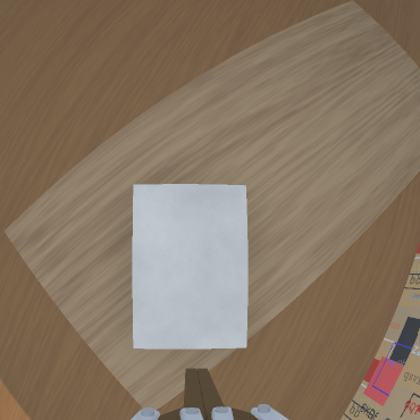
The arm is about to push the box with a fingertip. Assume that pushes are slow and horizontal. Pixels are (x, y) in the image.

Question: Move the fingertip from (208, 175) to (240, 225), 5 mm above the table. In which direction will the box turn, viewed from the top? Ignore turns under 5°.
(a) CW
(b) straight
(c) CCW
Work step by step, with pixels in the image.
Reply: In the image, it goes mostly down.
The center of mass is at (189, 266).
The push's line passes right of the center of mass.
Pushing down, right of the center of mass, turns it clockwise.
Answer: a
